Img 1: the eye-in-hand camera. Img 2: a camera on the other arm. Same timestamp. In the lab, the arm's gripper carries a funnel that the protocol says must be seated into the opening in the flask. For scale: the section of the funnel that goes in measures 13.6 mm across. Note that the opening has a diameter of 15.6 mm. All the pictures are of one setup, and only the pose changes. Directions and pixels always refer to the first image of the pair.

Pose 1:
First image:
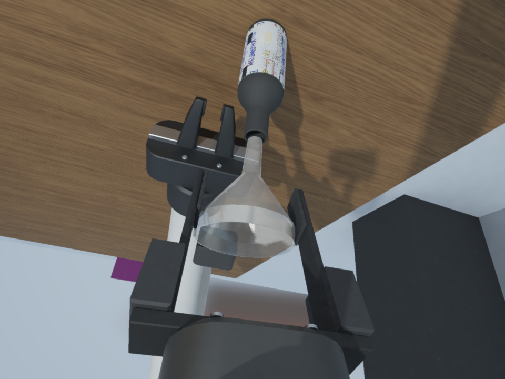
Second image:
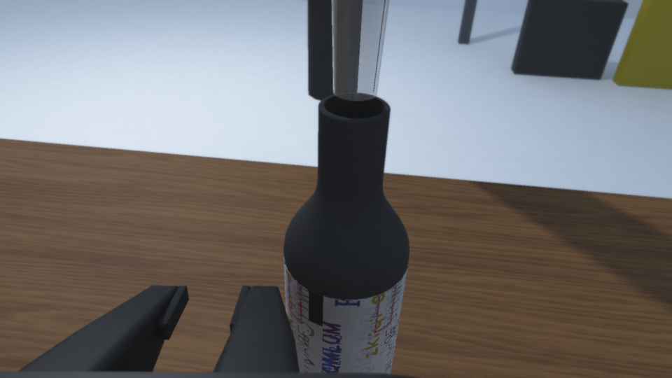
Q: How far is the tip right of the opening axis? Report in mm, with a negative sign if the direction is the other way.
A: 0.0

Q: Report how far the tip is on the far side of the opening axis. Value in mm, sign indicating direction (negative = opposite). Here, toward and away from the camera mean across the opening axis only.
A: 0.0

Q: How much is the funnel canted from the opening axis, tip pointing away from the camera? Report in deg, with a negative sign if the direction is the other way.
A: 0

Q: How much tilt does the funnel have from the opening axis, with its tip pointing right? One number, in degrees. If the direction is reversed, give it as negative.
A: 0

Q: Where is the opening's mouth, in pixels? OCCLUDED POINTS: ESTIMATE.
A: x=255, y=137

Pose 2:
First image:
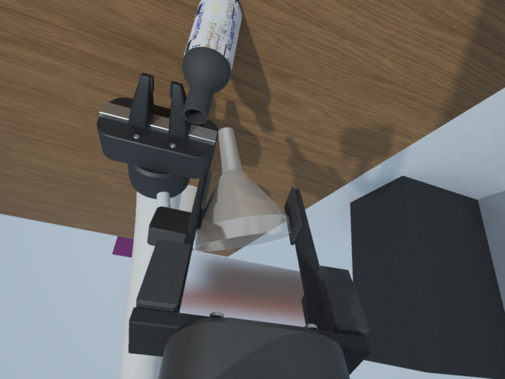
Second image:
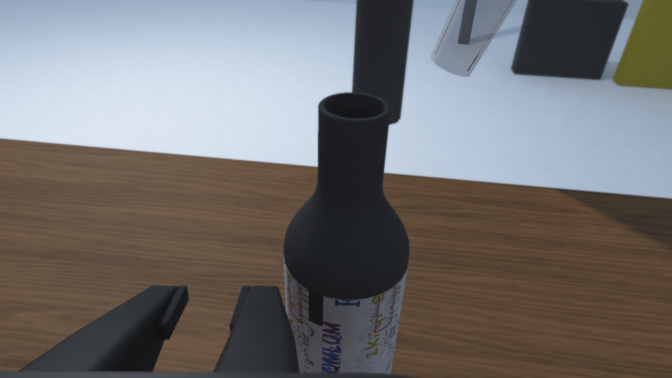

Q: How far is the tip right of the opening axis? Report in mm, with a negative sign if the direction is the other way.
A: 23.6

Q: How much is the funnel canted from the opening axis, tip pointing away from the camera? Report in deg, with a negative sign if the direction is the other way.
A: -5

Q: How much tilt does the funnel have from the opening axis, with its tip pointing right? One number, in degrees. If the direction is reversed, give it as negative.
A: -18

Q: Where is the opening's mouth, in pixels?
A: x=195, y=116

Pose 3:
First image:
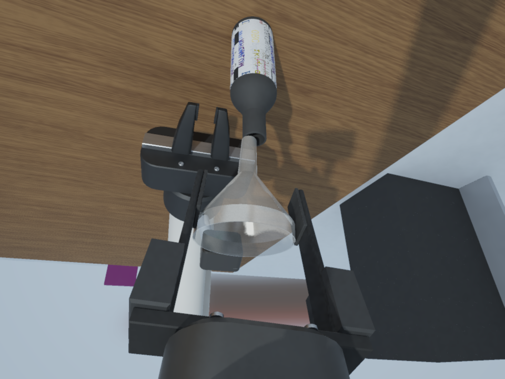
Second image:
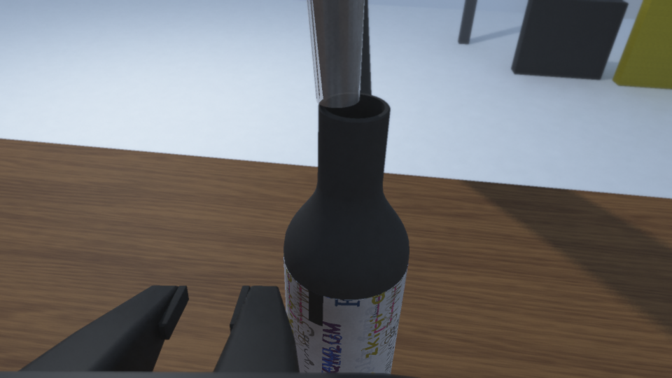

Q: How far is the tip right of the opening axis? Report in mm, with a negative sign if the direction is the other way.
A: -4.1

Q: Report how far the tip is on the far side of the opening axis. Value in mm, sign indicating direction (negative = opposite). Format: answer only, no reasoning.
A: -1.1

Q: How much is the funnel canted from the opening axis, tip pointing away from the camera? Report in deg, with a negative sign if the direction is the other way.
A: 2

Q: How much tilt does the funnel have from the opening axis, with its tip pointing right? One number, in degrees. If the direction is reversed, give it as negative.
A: 3

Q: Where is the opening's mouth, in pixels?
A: x=254, y=139
